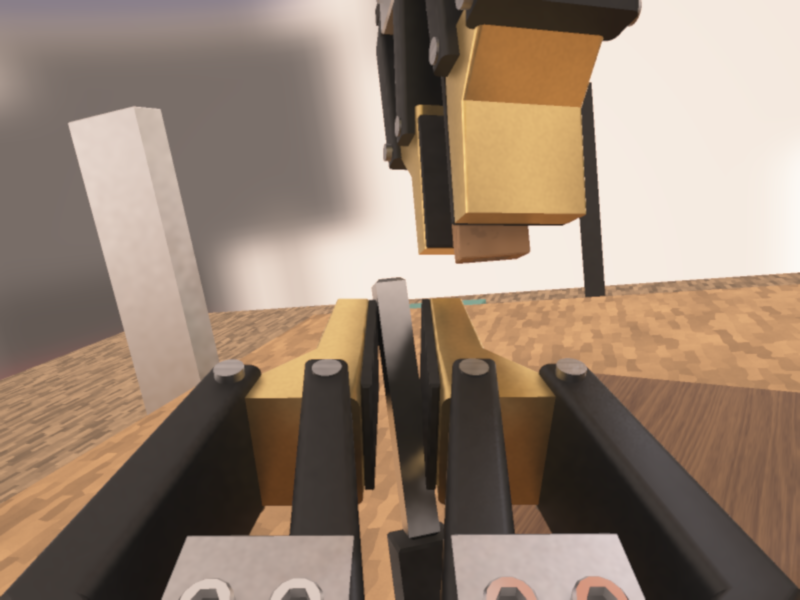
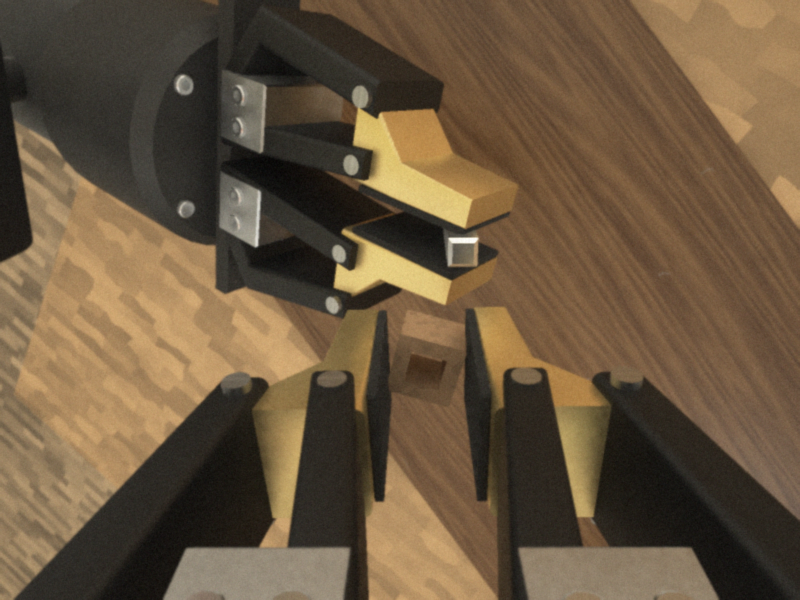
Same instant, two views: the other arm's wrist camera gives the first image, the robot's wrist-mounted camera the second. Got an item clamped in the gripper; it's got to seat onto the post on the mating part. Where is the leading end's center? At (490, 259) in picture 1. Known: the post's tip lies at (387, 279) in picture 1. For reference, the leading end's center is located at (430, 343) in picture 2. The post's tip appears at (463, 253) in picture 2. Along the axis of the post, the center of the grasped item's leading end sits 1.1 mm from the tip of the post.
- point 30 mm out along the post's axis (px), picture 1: (369, 141)
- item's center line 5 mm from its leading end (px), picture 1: (488, 234)
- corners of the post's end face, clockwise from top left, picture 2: (452, 243), (474, 243), (473, 263), (452, 263)
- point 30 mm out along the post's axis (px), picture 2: (475, 307)
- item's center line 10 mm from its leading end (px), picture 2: (425, 366)
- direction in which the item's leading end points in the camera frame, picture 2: [0.14, -0.39, 0.91]
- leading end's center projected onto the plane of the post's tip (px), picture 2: (430, 341)
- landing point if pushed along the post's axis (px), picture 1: (491, 264)

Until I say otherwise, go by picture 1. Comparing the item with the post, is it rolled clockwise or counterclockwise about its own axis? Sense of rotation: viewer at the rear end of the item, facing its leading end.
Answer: clockwise

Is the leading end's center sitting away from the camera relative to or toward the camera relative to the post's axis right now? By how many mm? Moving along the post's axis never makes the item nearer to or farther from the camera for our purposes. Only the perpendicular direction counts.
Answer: 0 mm

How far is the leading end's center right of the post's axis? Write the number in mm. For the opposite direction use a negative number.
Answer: 22

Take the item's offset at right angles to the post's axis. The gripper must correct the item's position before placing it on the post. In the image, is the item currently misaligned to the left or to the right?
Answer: To the right

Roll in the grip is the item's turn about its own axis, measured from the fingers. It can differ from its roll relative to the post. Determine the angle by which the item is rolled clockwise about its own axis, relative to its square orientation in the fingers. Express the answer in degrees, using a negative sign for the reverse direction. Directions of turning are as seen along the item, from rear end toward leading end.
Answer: 15

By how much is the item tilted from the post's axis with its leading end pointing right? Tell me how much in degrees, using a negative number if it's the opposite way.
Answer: -4

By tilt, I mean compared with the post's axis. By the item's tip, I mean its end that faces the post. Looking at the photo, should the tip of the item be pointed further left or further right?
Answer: It should be pointed further right.

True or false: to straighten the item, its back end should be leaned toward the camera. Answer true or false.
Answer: false

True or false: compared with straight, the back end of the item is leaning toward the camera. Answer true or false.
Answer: true
